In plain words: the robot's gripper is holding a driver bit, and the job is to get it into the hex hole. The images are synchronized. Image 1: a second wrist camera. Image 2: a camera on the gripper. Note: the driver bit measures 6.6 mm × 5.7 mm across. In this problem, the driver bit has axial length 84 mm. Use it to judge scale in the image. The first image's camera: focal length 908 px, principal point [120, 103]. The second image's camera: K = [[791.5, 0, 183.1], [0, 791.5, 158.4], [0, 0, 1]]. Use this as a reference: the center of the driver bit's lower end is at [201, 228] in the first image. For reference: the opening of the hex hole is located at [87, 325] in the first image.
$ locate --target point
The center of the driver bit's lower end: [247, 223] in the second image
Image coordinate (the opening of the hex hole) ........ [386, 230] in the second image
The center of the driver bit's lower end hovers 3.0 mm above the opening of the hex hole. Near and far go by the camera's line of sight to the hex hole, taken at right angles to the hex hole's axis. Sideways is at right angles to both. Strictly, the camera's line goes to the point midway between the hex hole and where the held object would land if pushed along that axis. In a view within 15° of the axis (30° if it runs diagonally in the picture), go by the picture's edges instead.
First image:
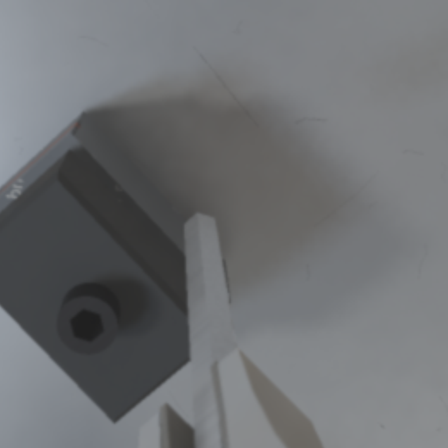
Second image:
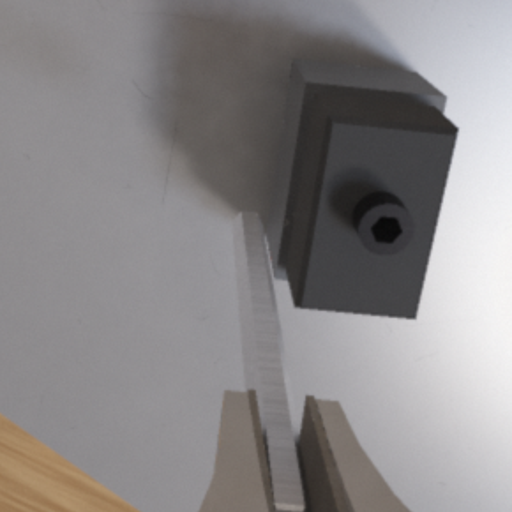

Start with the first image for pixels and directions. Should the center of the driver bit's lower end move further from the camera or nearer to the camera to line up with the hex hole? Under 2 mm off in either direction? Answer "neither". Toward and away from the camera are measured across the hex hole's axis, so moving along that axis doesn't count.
further

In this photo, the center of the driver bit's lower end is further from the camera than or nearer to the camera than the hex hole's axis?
nearer

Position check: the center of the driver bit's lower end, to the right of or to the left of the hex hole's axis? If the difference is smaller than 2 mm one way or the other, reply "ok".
right

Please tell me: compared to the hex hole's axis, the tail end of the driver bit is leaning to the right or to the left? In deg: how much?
1° right
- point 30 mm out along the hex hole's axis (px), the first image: [67, 402]
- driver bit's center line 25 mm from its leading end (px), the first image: [206, 277]
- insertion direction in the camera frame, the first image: [0.07, -0.17, 0.98]
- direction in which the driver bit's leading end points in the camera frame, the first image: [0.05, -0.17, 0.98]
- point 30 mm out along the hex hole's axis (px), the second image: [425, 299]
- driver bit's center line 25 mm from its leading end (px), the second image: [254, 278]
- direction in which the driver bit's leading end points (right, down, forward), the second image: [0.03, -0.31, 0.95]
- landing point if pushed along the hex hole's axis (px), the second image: [246, 217]
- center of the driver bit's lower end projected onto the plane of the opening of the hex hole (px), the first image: [200, 224]
